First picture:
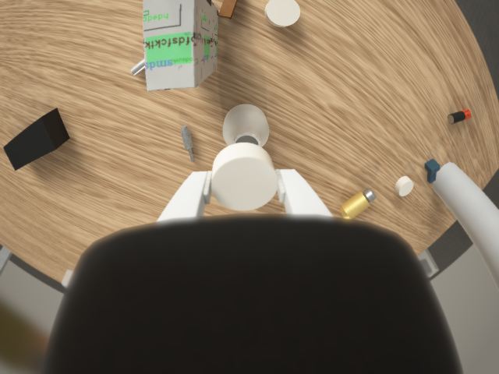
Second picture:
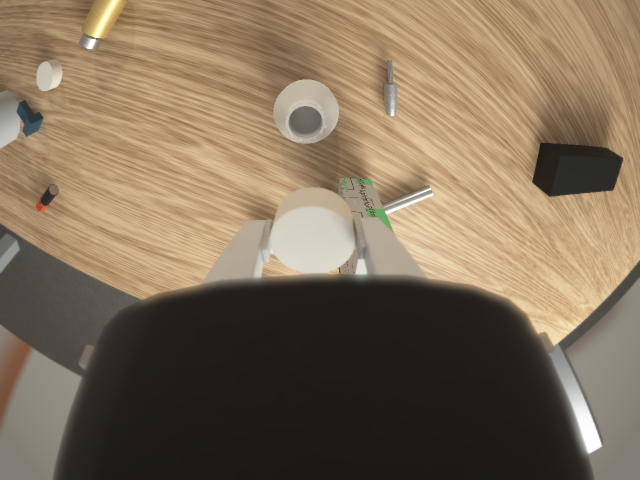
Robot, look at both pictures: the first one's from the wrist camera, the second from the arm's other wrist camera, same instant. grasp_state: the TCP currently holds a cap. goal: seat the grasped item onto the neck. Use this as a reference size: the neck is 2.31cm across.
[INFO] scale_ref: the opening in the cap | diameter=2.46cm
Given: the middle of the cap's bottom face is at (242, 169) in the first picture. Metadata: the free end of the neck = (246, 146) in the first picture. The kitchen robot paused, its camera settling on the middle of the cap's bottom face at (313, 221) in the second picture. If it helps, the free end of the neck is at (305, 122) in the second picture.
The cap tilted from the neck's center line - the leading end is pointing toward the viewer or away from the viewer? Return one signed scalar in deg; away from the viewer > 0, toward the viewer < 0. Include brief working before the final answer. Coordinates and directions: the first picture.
If it were straight, the cap would be seen about 33° from end-on
It's seen about 33° from end-on
Its rear end leans 33 - 33 = 0°
Final answer: 0
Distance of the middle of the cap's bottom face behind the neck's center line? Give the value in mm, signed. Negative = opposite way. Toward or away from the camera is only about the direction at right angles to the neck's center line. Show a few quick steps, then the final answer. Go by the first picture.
The first picture: leading end at (242, 169), neck at (246, 146)
The second picture: leading end at (313, 221), neck at (305, 122)
Let g be the gap along the axis, d the offset away from the first picture's camera, and s the offset to the right in the first picture
s ≈ -2.8 mm
In the first picture it looks 10.8 mm out along the axis: 0.45 g + 0.89 d + 0.02 s = 10.8
In the second picture it looks 35.5 mm out along the axis: 0.22 g - 0.97 d + 0.1 s = 35.5
Solving: g = 67.0 mm, d = -21.7 mm
Final answer: -21.7
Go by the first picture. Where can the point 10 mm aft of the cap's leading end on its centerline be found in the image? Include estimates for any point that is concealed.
(244, 182)
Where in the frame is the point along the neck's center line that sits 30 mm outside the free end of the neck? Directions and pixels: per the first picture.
(247, 166)
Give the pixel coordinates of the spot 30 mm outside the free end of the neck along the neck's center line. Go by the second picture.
(304, 136)
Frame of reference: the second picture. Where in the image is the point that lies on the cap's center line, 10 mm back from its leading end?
(312, 237)
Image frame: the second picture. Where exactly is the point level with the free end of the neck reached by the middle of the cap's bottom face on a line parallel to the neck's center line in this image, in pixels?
(312, 157)
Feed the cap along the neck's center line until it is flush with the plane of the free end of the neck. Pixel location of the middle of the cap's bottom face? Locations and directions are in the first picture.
(242, 121)
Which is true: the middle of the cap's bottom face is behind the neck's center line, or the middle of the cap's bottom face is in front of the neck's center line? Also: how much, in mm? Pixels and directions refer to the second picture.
21.5 mm behind
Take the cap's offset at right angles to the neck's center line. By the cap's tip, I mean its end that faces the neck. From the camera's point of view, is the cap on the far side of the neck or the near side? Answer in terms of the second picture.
The far side
